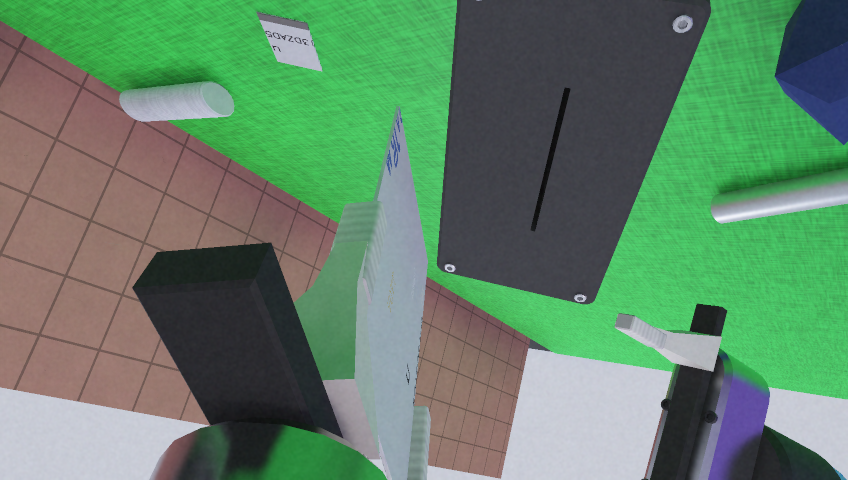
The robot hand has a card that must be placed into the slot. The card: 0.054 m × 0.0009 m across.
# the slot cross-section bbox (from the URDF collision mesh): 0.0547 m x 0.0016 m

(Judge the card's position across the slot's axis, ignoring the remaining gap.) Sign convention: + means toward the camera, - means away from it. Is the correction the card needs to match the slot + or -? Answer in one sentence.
The correction is +.
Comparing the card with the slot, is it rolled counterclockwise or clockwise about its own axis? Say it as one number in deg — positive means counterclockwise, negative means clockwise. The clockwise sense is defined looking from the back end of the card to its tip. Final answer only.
12
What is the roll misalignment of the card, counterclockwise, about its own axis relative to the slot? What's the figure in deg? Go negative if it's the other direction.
12
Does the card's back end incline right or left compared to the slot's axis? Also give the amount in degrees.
10° right
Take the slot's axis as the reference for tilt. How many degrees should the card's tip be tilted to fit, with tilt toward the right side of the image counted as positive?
10°
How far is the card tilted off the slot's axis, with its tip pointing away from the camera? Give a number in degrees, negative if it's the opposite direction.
12
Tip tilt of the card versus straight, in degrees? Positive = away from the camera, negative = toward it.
+12°
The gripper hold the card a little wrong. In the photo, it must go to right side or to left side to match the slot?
Right side
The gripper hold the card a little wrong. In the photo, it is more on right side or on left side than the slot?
Left side
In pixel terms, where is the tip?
(413, 190)
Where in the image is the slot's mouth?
(548, 167)
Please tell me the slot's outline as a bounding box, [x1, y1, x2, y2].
[530, 89, 570, 230]
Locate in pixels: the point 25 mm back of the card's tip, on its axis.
(406, 239)
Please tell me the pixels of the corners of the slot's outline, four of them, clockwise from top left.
(564, 89), (570, 90), (535, 230), (530, 228)
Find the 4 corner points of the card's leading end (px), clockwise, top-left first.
(397, 110), (400, 110), (427, 257), (424, 257)
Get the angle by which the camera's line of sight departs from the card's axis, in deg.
32
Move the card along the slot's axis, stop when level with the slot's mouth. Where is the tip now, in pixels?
(426, 159)
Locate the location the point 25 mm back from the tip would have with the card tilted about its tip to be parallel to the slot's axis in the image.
(387, 250)
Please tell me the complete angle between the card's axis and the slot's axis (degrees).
15
